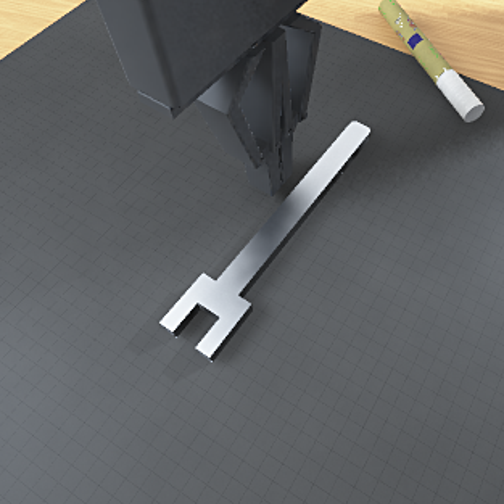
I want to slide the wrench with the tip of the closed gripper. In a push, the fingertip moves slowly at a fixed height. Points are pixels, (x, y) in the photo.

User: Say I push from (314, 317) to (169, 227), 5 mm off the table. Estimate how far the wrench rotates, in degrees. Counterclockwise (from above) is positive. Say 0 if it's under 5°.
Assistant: -39
